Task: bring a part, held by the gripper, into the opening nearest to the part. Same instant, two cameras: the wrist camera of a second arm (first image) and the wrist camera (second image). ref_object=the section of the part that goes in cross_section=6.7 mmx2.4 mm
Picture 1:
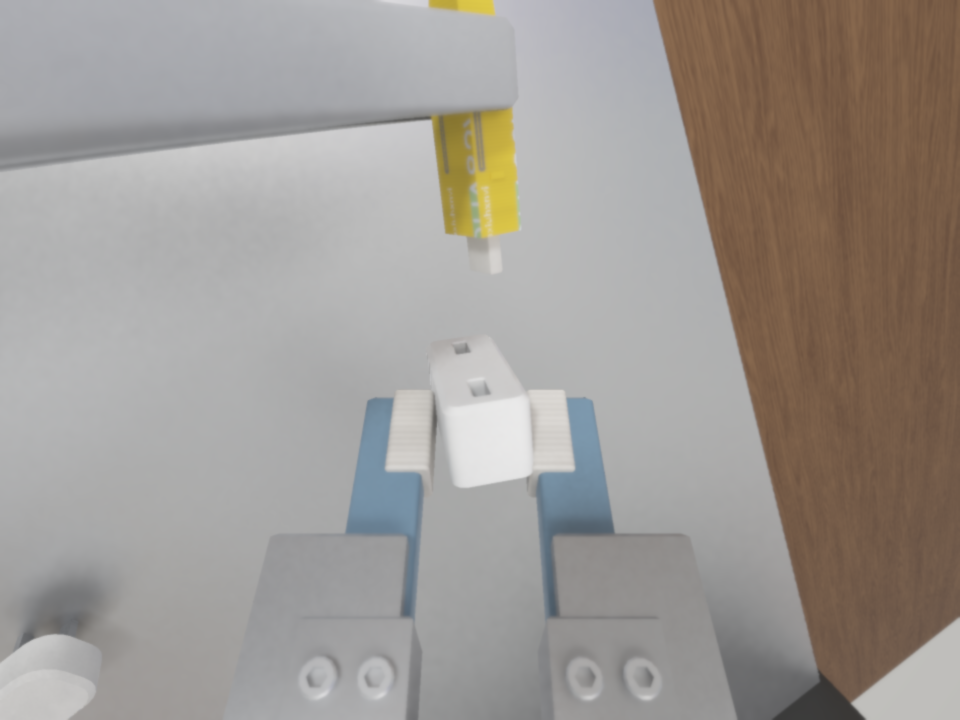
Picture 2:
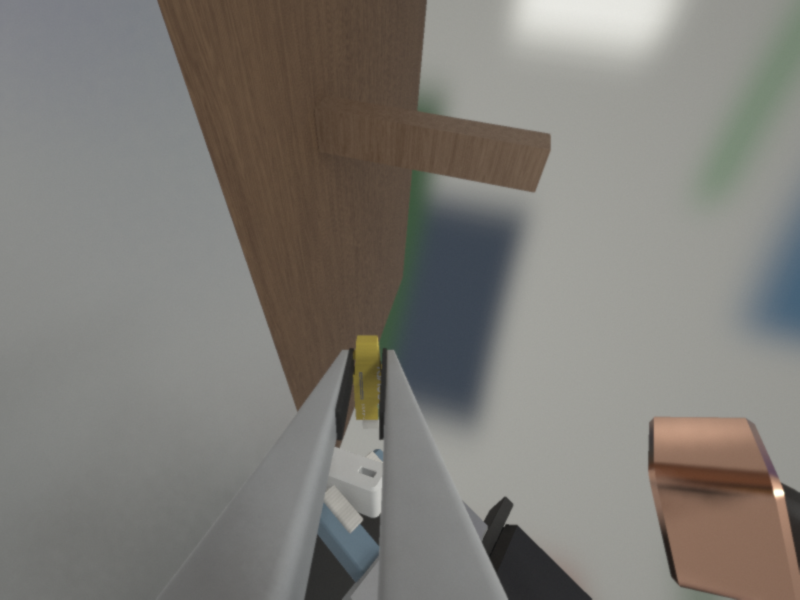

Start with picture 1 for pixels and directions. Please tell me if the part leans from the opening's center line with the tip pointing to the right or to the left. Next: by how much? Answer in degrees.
0 deg
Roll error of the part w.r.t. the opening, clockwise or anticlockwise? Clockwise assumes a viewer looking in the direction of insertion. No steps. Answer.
anticlockwise
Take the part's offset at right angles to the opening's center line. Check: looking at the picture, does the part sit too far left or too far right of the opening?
Too far right
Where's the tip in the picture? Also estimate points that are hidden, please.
(486, 271)
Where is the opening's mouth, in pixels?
(479, 386)
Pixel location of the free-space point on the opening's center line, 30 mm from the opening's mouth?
(462, 224)
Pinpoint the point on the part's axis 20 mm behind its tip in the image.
(474, 148)
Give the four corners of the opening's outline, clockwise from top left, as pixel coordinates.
(467, 380), (484, 377), (491, 393), (473, 396)
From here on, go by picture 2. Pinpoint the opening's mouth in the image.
(367, 471)
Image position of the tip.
(370, 426)
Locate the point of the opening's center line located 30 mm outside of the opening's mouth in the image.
(365, 414)
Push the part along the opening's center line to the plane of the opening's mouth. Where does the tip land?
(371, 466)
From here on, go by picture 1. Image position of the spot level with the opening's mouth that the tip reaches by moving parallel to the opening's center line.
(496, 385)
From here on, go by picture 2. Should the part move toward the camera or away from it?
toward
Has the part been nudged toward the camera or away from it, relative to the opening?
Away from it
